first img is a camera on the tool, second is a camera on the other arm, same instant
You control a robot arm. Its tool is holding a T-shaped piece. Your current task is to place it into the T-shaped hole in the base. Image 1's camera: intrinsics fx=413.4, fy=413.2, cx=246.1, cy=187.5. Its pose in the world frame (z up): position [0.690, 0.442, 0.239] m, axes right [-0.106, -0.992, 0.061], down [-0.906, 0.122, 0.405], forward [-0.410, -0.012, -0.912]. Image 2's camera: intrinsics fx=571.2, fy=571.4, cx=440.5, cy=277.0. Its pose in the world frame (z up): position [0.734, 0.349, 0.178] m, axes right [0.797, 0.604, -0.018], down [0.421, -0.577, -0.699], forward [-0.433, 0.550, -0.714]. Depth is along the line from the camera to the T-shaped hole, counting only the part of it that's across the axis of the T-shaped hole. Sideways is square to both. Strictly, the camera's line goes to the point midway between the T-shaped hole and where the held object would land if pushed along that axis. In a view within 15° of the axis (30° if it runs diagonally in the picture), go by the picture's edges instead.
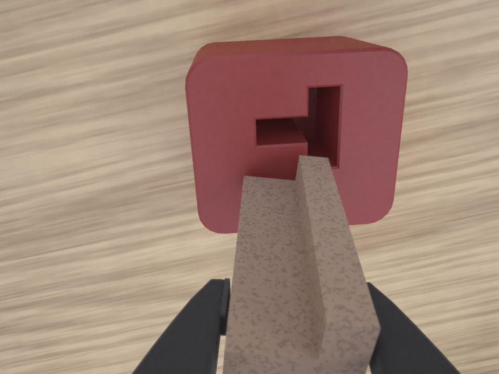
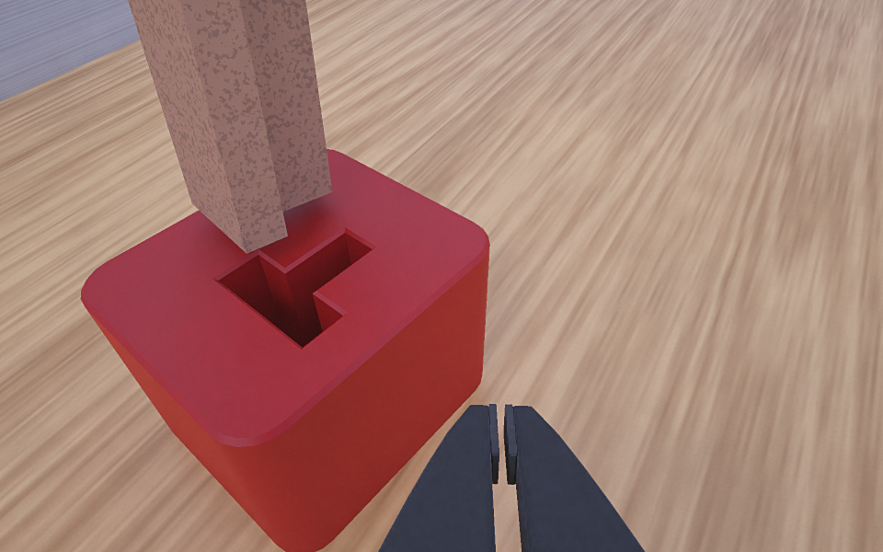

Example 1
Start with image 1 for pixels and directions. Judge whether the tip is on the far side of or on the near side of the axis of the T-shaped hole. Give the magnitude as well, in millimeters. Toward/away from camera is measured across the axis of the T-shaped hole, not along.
Far side, 19.8 mm
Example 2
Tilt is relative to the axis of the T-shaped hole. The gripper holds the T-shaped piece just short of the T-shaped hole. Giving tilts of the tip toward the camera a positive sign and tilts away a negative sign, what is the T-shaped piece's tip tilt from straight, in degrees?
+2°
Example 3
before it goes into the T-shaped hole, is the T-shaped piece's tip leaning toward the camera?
yes
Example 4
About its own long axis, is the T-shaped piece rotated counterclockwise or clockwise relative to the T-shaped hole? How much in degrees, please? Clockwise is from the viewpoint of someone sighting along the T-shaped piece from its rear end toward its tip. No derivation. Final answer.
Clockwise, 7 deg
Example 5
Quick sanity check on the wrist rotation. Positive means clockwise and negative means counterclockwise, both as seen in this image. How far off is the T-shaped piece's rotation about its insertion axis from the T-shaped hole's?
7°
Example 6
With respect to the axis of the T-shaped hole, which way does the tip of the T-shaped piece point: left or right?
Right
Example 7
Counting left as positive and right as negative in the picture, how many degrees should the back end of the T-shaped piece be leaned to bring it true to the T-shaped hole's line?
-7°
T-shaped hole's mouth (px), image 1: (297, 130)
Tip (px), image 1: (282, 189)
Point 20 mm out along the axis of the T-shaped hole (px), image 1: (306, 145)
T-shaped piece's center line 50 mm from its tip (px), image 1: (286, 261)
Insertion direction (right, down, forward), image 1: [-0.06, -0.41, 0.91]
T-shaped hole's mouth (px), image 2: (310, 272)
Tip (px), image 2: (273, 205)
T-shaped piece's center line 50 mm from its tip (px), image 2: (234, 26)
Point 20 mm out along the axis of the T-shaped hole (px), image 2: (296, 215)
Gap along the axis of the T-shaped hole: 6.0 mm
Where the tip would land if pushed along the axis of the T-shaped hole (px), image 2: (277, 220)
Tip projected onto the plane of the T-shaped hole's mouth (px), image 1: (280, 184)
